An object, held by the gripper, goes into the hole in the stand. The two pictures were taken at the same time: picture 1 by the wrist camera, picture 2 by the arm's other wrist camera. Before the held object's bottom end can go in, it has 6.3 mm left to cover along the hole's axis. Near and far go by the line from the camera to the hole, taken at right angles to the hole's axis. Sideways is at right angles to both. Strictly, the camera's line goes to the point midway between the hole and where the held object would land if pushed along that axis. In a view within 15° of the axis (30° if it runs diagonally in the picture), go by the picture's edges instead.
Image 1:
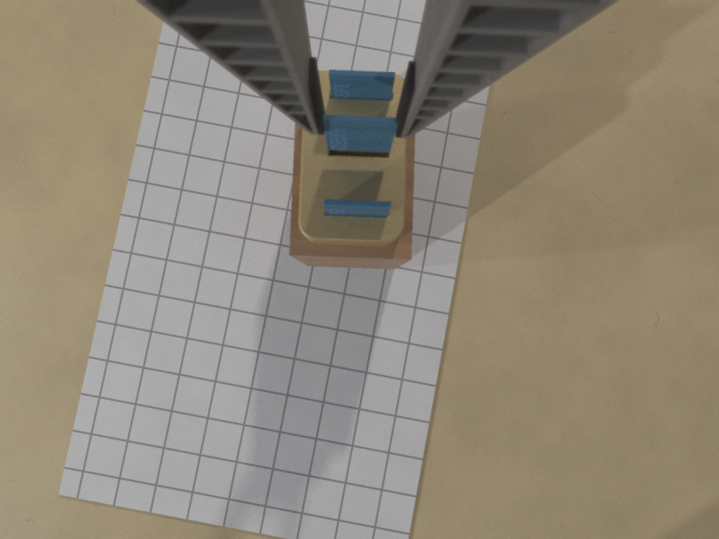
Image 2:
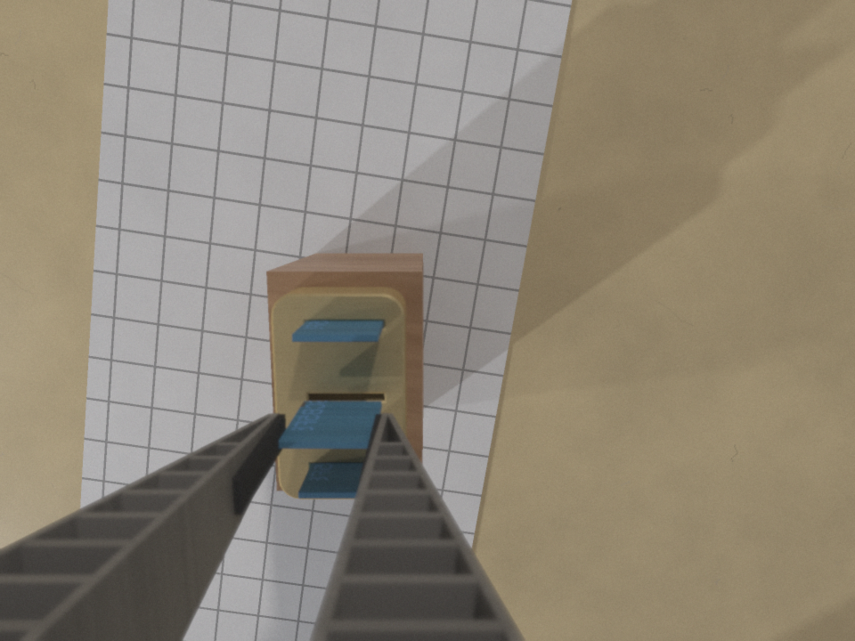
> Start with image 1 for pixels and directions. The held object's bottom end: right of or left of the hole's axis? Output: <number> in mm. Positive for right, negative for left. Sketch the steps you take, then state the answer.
Leading end at (359, 148), hole at (359, 153)
Gap along the axis ≈ 6.3 mm
Pushed straight in, it lands at (358, 153)
Its miss has a component of 0.3 px left
Scale that way ≈ 2.51 px/mm
Offset = 0.3 / 2.51 = 0.1 mm
Answer: -0.1
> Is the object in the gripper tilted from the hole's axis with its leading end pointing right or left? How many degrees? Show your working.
Leading end at (359, 148)
30 mm back along its center line: (360, 121)
If it were straight, that would be at (359, 121)
The difference has a component of 0.4 px right
At about 3.09 px/mm, that's 0.4 / 3.09 = 0.1 mm
Its rear end leans asin(0.1 / 30) = 0° that way
Answer: 0 degrees
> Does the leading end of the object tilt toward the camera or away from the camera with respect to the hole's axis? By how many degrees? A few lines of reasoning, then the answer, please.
If it were straight, the object would be seen about 17° from end-on
It's seen about 17° from end-on
Its rear end leans 17 - 17 = 0°
Answer: 0 degrees
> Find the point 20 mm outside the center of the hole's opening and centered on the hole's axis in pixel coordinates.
(359, 137)
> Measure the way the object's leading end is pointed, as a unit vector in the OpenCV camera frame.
[-0.01, 0.06, 1.00]
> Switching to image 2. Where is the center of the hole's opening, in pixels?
(346, 397)
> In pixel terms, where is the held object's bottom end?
(343, 404)
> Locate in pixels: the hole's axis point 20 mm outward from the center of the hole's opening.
(336, 419)
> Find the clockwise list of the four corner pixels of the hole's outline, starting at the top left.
(307, 393), (384, 393), (384, 401), (308, 401)
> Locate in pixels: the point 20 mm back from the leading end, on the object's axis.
(333, 427)
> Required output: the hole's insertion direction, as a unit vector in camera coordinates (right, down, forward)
[0.00, -0.17, 0.99]
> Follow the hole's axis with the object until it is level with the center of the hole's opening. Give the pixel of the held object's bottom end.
(345, 397)
